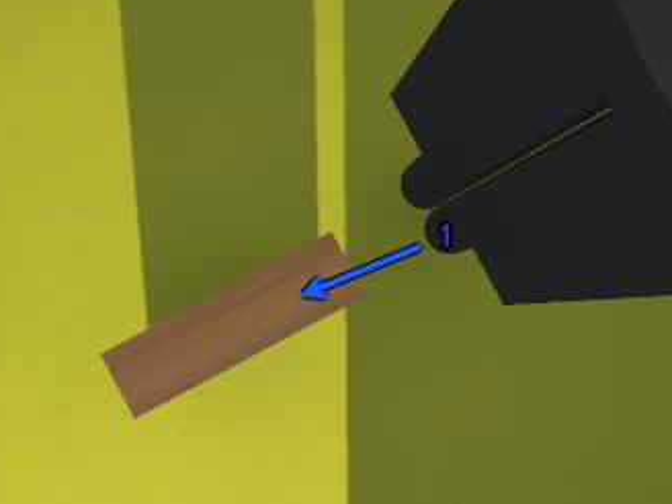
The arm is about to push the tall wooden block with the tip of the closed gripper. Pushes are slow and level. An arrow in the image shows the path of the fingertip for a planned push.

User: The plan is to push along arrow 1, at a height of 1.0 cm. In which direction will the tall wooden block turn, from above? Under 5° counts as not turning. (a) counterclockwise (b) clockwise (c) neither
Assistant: c
